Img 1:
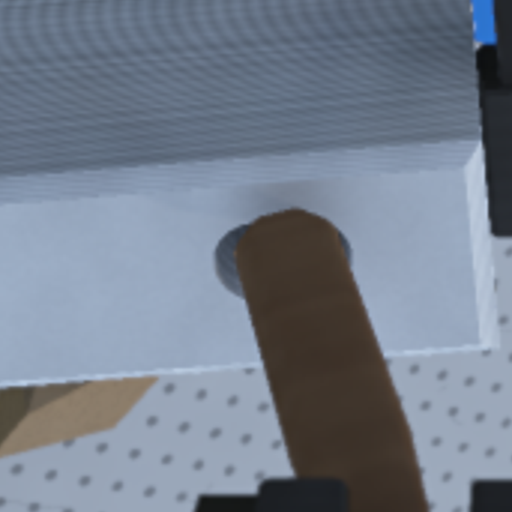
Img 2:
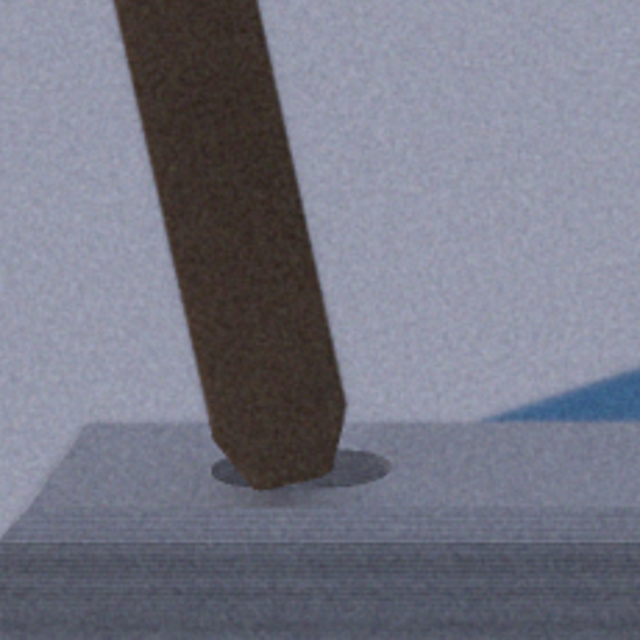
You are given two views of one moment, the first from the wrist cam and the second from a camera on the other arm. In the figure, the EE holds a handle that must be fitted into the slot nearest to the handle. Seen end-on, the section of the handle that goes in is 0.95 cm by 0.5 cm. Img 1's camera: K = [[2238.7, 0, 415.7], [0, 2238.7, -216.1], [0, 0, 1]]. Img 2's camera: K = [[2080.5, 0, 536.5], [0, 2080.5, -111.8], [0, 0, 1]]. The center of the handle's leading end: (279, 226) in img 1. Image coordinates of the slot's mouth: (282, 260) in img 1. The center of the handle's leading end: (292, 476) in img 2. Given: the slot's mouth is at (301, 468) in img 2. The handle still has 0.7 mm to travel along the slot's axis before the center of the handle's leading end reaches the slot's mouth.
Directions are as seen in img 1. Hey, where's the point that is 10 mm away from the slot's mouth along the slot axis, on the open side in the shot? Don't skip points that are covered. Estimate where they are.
(277, 322)

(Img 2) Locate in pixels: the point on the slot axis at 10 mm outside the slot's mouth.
(300, 328)

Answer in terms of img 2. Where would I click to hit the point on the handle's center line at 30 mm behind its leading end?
(198, 55)

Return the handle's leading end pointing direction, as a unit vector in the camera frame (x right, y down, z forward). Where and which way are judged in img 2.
[0.20, 0.97, 0.10]

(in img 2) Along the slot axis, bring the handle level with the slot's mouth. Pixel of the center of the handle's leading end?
(292, 487)

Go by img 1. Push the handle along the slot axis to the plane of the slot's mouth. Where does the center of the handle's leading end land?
(280, 222)

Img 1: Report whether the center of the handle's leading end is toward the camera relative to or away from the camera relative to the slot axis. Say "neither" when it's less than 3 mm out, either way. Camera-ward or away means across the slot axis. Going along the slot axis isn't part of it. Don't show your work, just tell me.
Toward

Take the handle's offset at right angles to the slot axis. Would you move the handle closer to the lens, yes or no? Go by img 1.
No

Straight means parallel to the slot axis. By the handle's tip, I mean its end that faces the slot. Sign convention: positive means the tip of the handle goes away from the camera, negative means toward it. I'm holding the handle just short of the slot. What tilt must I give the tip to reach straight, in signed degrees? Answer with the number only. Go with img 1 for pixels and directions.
-5

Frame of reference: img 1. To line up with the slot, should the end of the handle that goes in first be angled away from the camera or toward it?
toward

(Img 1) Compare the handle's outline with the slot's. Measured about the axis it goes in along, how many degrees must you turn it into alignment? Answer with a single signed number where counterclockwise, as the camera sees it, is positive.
-4 degrees

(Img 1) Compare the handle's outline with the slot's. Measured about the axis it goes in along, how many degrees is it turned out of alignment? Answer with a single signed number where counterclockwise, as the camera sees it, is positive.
+4 degrees

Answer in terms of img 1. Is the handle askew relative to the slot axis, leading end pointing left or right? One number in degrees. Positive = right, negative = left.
-11

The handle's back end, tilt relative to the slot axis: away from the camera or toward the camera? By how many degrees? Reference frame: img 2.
Toward, 1°

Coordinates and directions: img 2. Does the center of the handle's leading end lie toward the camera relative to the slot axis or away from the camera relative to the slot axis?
Toward

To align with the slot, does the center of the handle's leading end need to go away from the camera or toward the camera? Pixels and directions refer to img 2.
Away
